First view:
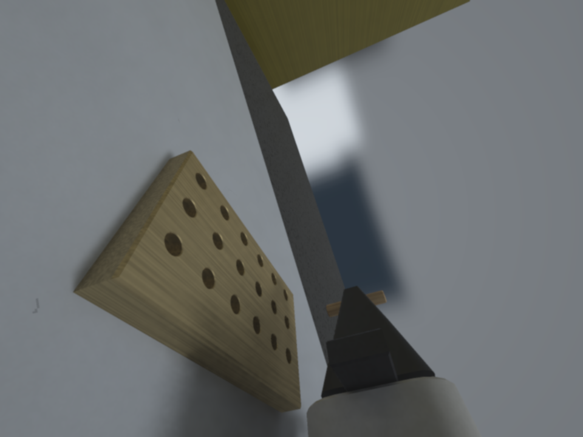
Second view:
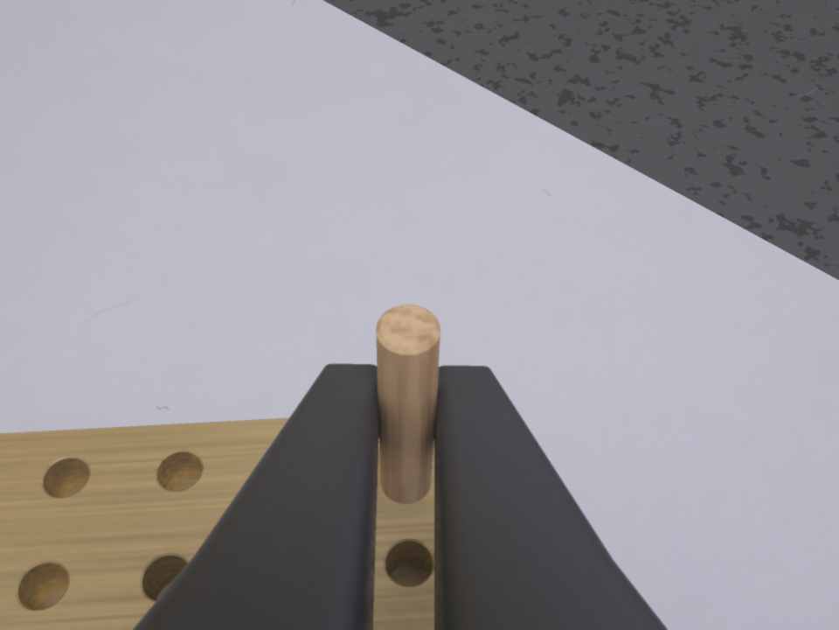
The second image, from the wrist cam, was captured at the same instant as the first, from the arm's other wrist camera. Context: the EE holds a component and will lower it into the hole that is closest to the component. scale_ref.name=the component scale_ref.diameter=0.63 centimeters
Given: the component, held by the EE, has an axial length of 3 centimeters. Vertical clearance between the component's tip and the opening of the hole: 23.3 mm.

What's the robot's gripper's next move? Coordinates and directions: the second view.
It's lined up and straight, so push it straight in.
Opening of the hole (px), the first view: (287, 322)
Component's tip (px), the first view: (327, 311)
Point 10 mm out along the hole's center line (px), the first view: (304, 317)
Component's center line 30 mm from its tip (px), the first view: (384, 296)
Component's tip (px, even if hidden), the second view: (405, 482)
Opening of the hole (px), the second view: (409, 562)
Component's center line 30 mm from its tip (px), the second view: (408, 328)
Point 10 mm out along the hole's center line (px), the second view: (408, 531)
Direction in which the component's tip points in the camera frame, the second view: [-0.02, 0.64, 0.77]
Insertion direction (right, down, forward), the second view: [0.00, 0.64, 0.77]
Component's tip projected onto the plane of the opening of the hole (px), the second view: (407, 562)
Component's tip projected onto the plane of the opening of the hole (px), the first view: (286, 322)
